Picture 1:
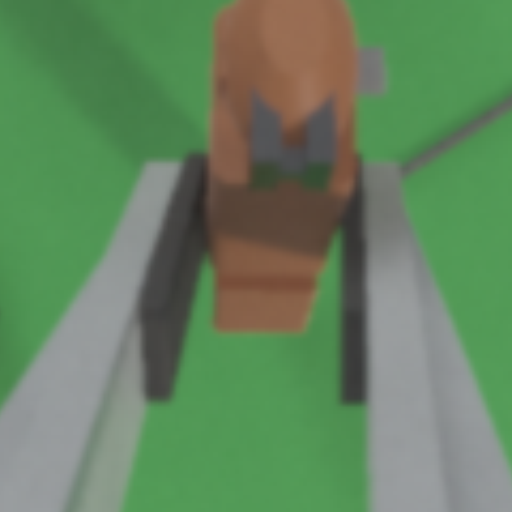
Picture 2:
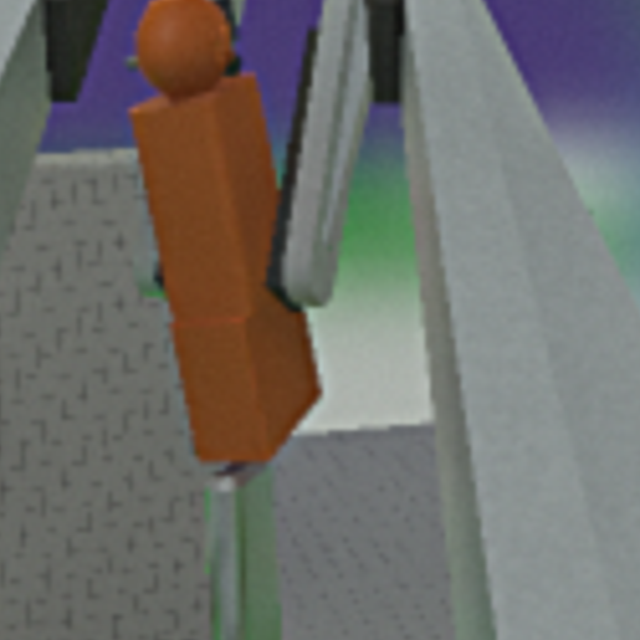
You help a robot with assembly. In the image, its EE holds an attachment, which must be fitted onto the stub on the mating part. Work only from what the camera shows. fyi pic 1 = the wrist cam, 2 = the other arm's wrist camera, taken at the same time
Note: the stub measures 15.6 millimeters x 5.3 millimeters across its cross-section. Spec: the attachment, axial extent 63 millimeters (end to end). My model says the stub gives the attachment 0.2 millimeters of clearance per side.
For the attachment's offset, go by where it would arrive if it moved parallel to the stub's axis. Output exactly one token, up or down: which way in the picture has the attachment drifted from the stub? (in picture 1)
down
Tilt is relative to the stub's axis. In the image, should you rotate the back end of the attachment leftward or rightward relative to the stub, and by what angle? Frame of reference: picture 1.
Leftward, 4°
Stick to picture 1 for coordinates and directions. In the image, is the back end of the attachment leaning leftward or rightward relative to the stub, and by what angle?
Rightward, 4°
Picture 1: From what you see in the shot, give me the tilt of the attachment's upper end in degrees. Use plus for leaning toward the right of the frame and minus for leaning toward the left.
4°
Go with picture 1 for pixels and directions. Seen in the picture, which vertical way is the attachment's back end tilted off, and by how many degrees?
Up, 11°
